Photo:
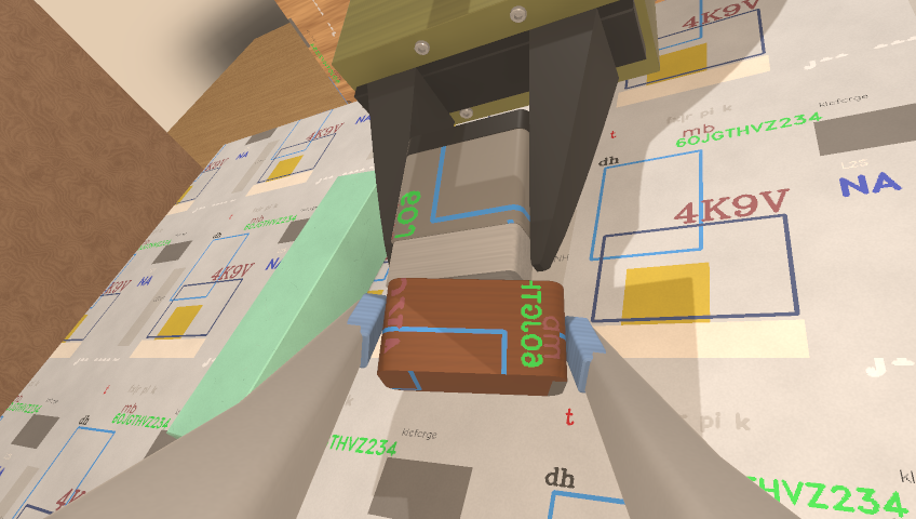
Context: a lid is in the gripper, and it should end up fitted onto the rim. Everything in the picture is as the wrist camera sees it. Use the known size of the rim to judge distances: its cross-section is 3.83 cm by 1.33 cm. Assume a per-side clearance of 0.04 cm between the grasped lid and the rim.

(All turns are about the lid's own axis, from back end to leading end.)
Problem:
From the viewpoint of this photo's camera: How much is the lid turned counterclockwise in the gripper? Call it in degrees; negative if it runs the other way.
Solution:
7
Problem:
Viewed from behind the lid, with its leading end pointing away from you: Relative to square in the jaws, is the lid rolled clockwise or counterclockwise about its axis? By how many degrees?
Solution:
7° counterclockwise
